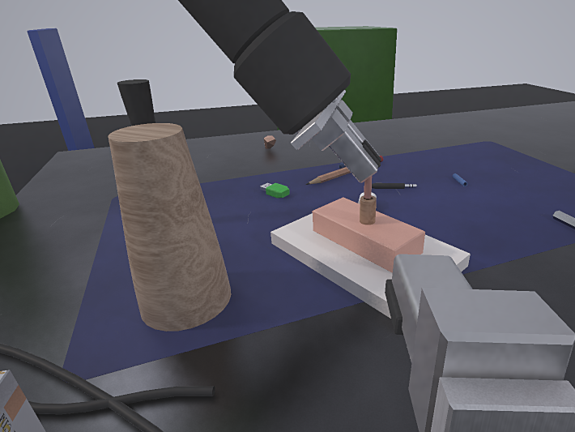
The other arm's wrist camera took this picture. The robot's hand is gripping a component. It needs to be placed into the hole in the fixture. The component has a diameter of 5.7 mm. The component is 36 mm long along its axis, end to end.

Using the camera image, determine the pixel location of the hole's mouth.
[368, 198]
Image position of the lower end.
[367, 198]
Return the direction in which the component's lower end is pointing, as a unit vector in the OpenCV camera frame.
[0.01, 0.89, 0.46]
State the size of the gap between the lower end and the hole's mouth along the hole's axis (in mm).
0 mm
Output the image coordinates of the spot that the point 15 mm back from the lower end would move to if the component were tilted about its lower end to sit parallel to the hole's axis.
[368, 180]
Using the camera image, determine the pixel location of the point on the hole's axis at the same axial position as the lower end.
[368, 198]
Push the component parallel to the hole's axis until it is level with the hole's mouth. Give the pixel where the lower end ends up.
[367, 198]
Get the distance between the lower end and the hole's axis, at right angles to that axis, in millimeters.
1 mm
